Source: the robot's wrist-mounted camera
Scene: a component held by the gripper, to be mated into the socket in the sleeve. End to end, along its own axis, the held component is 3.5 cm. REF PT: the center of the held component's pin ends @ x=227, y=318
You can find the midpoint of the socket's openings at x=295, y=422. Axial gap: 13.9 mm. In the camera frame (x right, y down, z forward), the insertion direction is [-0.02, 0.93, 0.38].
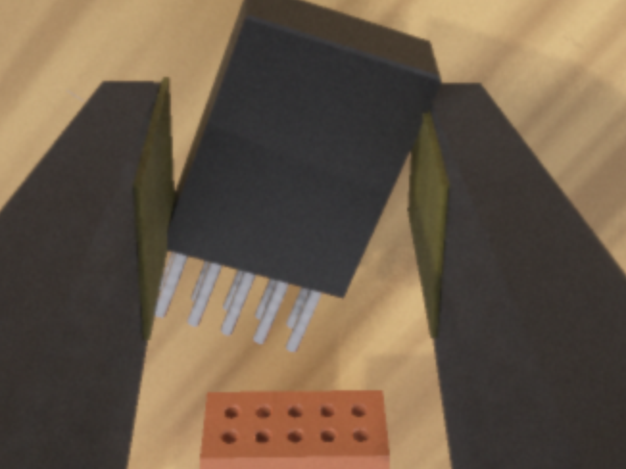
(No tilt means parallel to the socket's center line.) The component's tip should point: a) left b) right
b

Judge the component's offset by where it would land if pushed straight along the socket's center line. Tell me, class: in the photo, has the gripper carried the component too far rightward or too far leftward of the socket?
It has carried it too far leftward.

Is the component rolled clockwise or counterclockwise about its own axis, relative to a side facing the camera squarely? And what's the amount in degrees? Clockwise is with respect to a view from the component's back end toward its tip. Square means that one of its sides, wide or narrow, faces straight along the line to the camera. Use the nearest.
Counterclockwise, 11.1 degrees

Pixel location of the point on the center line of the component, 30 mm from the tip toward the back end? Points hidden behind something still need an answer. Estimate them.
x=326, y=73

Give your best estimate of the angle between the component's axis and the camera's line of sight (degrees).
51.0 degrees

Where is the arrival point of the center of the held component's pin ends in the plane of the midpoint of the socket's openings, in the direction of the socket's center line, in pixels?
x=229, y=421

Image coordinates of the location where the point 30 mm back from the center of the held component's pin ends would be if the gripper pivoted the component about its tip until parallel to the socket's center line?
x=221, y=55
